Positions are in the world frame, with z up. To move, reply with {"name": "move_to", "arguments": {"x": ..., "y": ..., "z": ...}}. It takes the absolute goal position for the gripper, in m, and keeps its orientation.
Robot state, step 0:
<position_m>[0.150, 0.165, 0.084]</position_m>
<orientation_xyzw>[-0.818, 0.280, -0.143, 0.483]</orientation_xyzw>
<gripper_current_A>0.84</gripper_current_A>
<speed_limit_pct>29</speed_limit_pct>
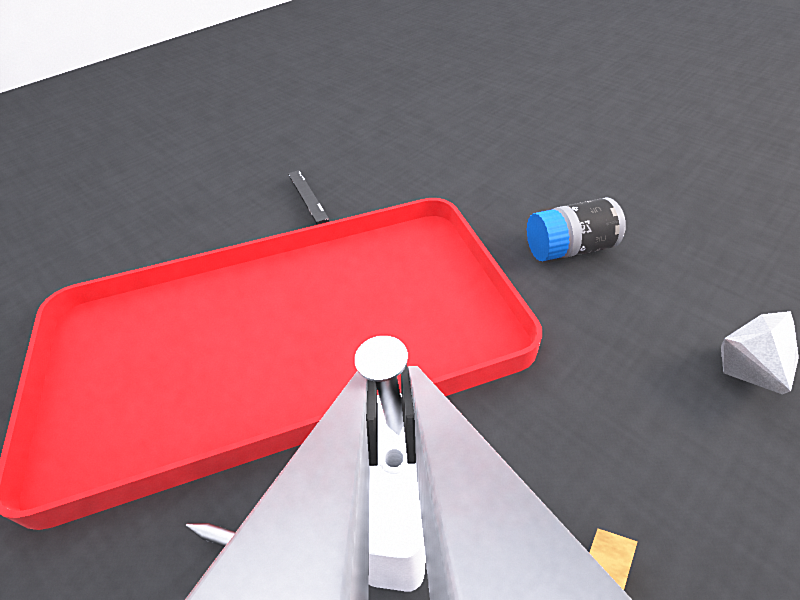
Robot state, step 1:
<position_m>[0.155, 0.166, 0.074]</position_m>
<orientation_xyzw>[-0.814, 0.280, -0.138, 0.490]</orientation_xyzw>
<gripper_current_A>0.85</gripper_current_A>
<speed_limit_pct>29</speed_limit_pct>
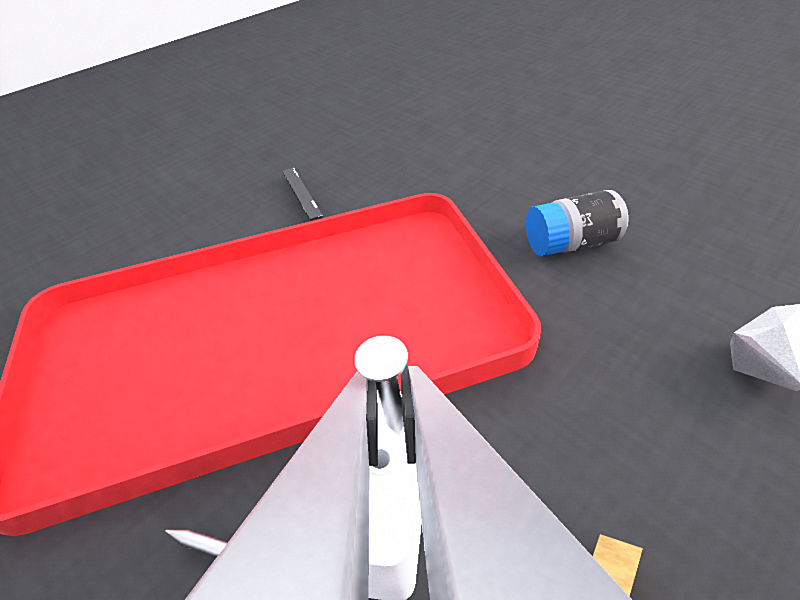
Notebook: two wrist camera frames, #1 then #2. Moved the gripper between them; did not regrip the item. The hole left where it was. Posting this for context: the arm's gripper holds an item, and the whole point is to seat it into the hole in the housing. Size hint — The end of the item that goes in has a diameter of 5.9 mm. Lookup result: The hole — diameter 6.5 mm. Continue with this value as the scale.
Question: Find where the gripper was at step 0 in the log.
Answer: [0.150, 0.165, 0.084]
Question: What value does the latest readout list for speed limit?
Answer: 29%
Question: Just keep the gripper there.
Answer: {"name": "move_to", "arguments": {"x": 0.155, "y": 0.166, "z": 0.074}}
